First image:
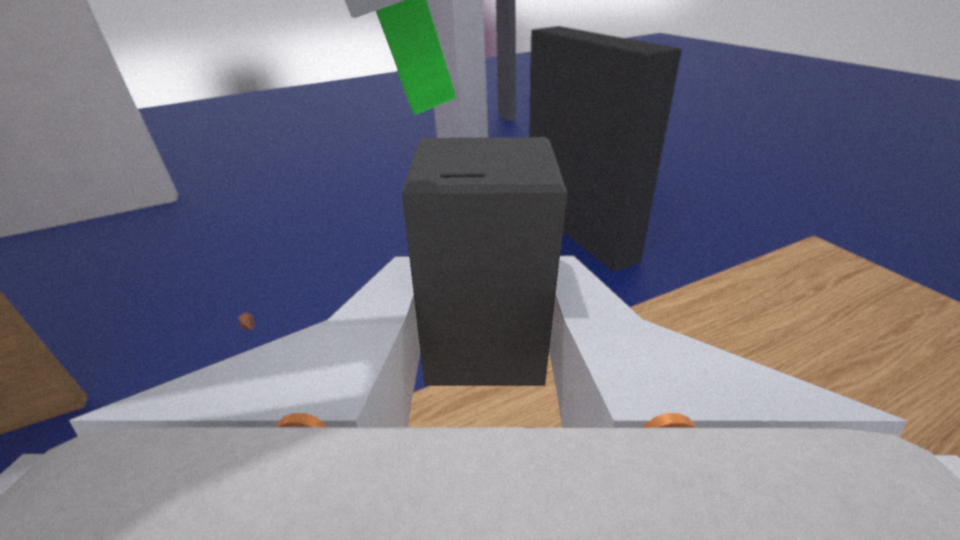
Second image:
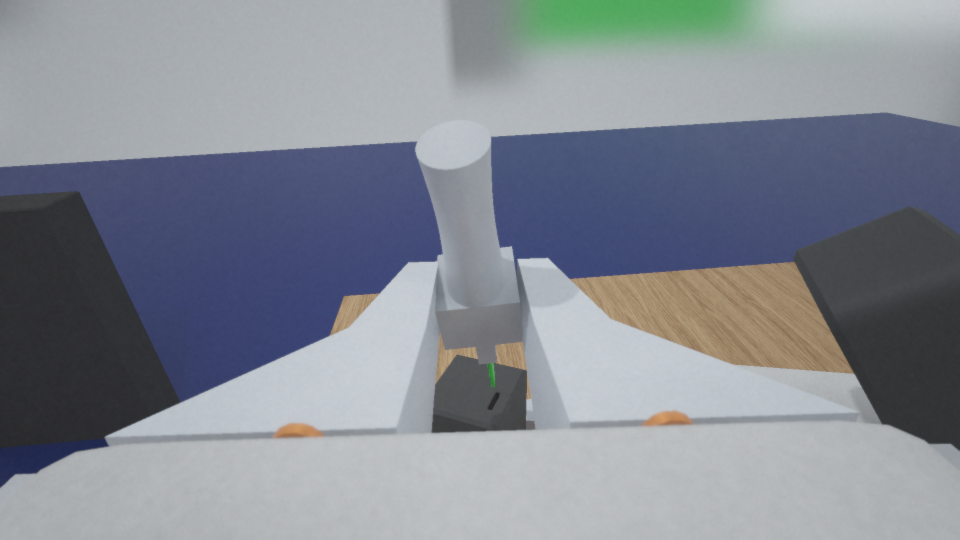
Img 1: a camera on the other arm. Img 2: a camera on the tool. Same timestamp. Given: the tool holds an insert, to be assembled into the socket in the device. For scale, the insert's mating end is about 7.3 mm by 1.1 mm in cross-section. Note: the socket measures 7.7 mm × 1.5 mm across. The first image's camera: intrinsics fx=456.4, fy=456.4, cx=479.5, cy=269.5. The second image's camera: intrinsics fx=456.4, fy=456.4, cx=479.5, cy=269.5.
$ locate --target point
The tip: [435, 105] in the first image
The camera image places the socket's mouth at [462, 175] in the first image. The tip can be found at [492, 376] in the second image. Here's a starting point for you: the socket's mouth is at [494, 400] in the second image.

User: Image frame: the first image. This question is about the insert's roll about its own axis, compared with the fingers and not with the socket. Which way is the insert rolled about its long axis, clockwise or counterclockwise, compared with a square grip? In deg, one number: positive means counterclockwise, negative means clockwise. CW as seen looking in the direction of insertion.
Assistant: 1
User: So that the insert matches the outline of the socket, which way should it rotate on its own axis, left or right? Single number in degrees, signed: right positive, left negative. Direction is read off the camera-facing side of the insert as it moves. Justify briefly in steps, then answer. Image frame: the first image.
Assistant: Across its tip, its midline runs from [413, 114] to [455, 97]
Matched to the socket, that would run from [413, 112] to [457, 99]
So it's rolled about 23° right
So: -23
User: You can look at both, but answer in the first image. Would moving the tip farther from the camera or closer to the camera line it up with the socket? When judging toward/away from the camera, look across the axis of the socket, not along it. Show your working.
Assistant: The first image: tip at [435, 105], socket at [462, 175]
The second image: tip at [492, 376], socket at [494, 400]
Let g be the gap along the axis, d the offset away from the first image's camera, and s the offset to the right in the first image
s ≈ -3.9 mm
In the first image it looks 10.6 mm out along the axis: 0.92 g + 0.4 d + 0.01 s = 10.6
In the second image it looks -0.2 mm across the axis (right is positive): -0.96 d + 0.29 s = -0.2
Solving: g = 12.0 mm, d = -1.0 mm
So: Farther
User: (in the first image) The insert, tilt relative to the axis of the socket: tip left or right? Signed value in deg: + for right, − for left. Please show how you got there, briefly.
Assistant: Tip at [435, 105]
10 mm back along its center line: [411, 36]
If it were straight, that would be at [430, 33]
The difference has a component of 18.8 px left
At about 7.06 px/mm, that's 18.8 / 7.06 = 2.7 mm
Its back end leans asin(2.7 / 10) = 16° that way, so its tip points right
So: 16
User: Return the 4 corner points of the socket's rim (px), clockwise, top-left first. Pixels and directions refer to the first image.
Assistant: [440, 173], [484, 173], [484, 177], [439, 177]
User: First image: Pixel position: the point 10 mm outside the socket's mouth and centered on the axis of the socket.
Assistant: [460, 116]
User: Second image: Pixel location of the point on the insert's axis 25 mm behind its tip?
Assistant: [481, 313]
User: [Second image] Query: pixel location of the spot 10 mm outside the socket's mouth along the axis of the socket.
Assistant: [493, 373]
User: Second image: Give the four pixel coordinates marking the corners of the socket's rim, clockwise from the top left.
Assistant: [496, 391], [500, 392], [491, 409], [486, 408]
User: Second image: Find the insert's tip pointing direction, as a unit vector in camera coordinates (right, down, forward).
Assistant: [0.12, 0.75, 0.65]
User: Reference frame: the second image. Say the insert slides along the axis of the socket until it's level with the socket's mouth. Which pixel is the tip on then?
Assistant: [493, 410]
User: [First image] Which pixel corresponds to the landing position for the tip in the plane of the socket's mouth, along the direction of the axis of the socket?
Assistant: [439, 178]
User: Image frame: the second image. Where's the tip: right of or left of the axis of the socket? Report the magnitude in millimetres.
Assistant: 0.3 mm left
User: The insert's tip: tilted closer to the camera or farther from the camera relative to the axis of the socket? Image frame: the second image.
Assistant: Farther
